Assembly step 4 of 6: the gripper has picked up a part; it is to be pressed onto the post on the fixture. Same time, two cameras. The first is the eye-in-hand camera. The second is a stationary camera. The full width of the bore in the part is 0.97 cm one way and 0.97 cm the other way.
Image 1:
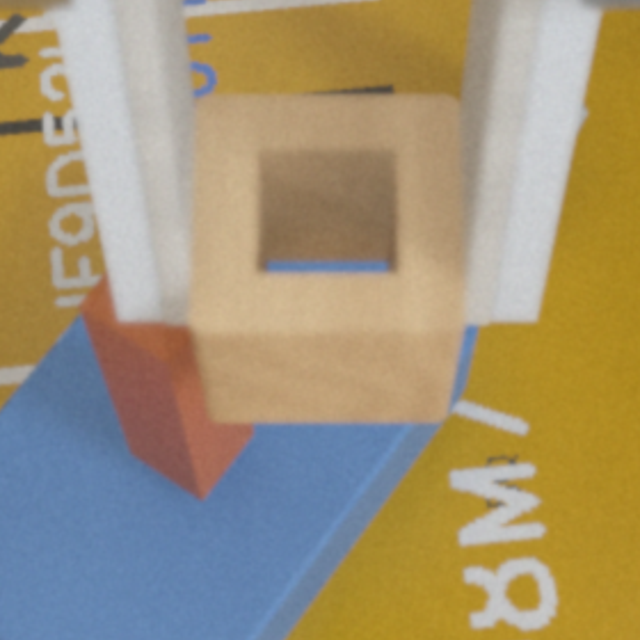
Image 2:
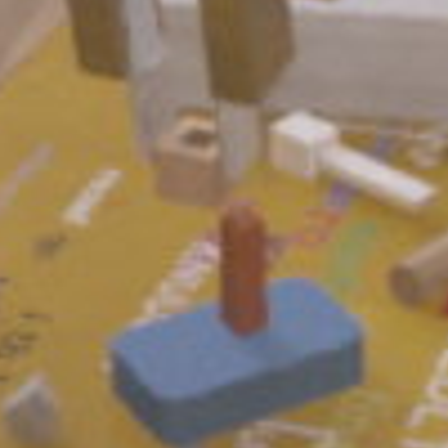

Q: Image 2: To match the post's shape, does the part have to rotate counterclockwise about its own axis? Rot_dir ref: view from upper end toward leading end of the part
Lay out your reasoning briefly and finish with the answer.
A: Across its leading end, its midline runs from (169, 182) to (232, 195)
Matched to the post, that would run from (184, 174) to (217, 203)
So it's rolled about 35° counterclockwise
So: no

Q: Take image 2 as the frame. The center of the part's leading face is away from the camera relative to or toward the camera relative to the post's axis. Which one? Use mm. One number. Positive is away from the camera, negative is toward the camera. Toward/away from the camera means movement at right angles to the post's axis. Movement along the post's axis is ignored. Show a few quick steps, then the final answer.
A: Image 2: leading end at (201, 188), post at (242, 213)
Image 1: leading end at (327, 316), post at (154, 283)
Let g be the gap along the axis, d the offset away from image 2's camera, and s the offset to the right in image 2
s ≈ -10.8 mm
In image 2 it looks 6.9 mm out along the axis: 0.87 g + 0.5 d = 6.9
In image 1 it looks -5.4 mm out along the axis: 0.5 g - 0.84 d - 0.2 s = -5.4
Solving: g = 2.1 mm, d = 10.2 mm
So: 10.2

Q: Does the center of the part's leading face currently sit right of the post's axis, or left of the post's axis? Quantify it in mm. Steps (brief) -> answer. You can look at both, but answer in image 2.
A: Leading end at (201, 188), post at (242, 213)
Gap along the axis ≈ 2.1 mm
Pushed straight on, it lands at (201, 196)
Its miss has a component of 40.8 px left
Scale that way ≈ 3.79 px/mm
Offset = 40.8 / 3.79 = 10.8 mm
So: left, 10.8 mm

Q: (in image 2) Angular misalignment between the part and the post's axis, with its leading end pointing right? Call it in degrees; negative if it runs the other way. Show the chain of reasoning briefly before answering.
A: Leading end at (201, 188)
10 mm back along its center line: (200, 155)
If it were straight, that would be at (200, 155)
The difference has a component of 0.0 px right
At about 3.79 px/mm, that's 0.0 / 3.79 = 0.0 mm
Its upper end leans asin(0.0 / 10) = 0° that way
So: 0

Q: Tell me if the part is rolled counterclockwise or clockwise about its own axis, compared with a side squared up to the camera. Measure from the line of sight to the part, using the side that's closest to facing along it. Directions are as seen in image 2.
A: clockwise
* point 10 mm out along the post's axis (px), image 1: (138, 216)
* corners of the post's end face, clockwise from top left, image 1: (146, 237), (206, 275), (161, 330), (101, 291)
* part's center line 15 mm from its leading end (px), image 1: (327, 211)
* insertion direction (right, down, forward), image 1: [0.00, 0.28, 0.96]
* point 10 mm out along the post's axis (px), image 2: (241, 180)
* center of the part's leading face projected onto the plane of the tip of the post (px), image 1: (327, 328)
